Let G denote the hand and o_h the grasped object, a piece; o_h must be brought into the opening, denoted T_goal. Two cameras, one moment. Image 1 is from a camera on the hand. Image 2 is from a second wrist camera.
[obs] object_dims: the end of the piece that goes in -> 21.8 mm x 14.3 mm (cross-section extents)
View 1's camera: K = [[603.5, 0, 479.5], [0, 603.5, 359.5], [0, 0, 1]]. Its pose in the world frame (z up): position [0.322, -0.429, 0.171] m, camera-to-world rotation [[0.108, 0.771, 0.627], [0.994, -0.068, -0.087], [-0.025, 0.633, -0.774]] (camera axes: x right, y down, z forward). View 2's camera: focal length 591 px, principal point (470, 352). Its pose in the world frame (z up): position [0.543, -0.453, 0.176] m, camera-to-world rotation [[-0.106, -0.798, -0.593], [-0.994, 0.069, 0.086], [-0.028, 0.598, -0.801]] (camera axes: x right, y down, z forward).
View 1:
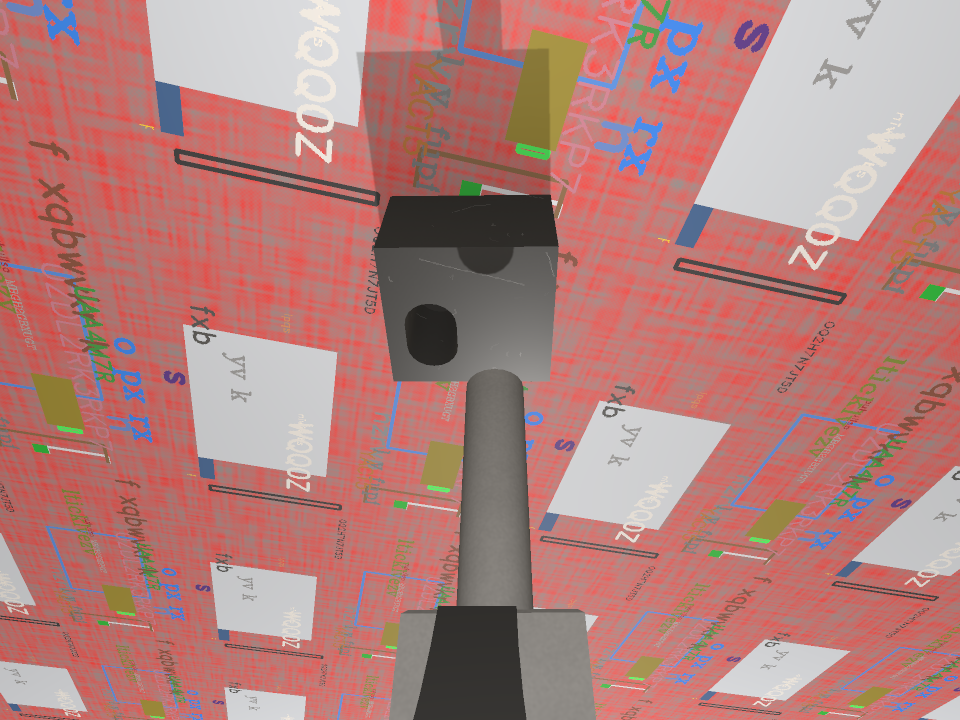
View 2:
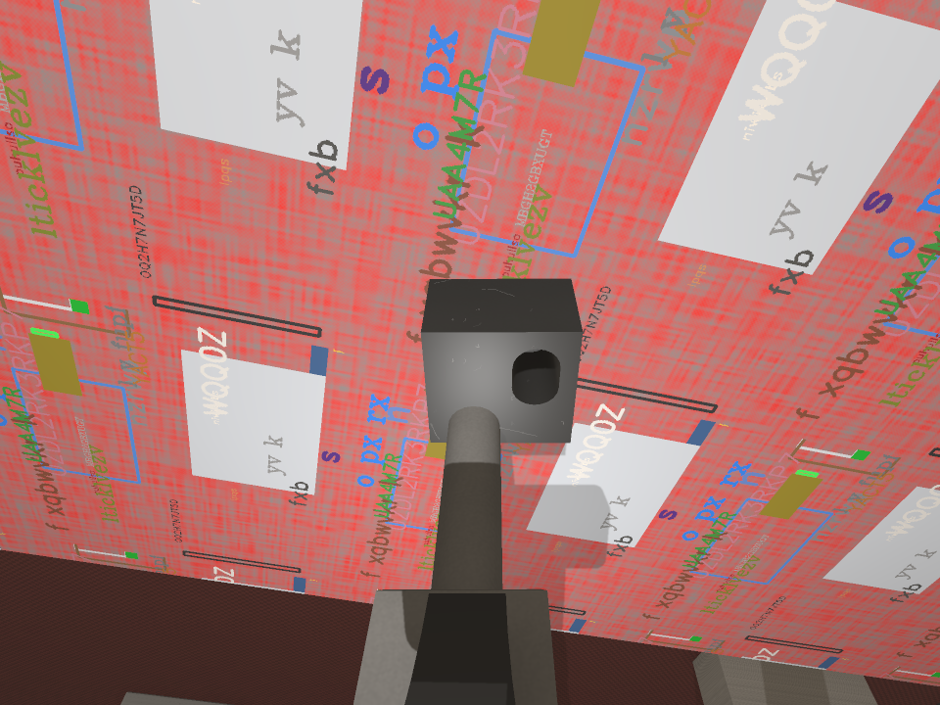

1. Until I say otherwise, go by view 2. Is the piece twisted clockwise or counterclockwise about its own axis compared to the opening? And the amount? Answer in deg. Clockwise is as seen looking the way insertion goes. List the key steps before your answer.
Across its tip, its midline runs from (450, 437) to (498, 436)
Matched to the opening, that would run from (450, 436) to (498, 437)
So it's rolled about 2° counterclockwise
So: Counterclockwise, 2 deg

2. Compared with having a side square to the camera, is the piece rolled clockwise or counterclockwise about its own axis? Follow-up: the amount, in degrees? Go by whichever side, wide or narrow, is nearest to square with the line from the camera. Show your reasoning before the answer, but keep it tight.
Across its tip, its midline runs from (450, 437) to (498, 436)
Square to the camera, that would run from (450, 435) to (498, 437)
So it's rolled about 5° counterclockwise
So: Counterclockwise, 5 deg

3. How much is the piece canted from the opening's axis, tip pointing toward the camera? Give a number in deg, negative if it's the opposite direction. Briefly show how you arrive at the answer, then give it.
Tip at (474, 436)
30 mm back along its center line: (471, 518)
If it were straight, that would be at (472, 526)
The difference has a component of 7.7 px toward the camera
At about 2.66 px/mm, that's 7.7 / 2.66 = 2.9 mm
Its tail end leans asin(2.9 / 30) = 6° that way, so its tip points away from the camera
So: -6
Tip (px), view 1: (495, 397)
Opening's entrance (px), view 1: (431, 336)
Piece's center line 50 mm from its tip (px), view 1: (495, 587)
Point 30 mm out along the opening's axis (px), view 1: (421, 407)
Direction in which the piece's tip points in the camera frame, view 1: [0.02, -0.70, 0.71]
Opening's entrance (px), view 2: (535, 378)
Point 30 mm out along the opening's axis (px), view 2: (542, 447)
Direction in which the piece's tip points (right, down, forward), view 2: [0.04, -0.52, 0.85]
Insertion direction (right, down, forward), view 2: [0.03, -0.60, 0.80]
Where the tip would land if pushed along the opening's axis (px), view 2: (476, 377)
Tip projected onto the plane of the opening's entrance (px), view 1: (495, 336)
